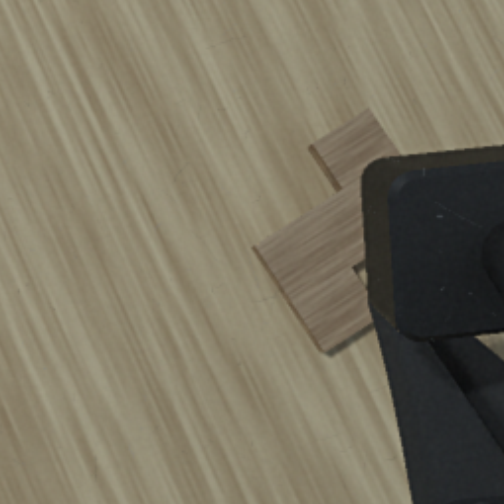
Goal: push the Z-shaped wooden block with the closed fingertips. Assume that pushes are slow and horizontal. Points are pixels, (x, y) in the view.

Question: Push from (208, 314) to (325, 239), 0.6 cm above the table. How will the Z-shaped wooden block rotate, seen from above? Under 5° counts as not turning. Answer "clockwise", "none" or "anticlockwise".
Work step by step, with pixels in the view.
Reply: In the view, it goes mostly right.
The center of mass is at (343, 229).
The push's line passes through the center of mass.
Pushing right, through the center of mass, slides it with almost no turn.
Answer: none
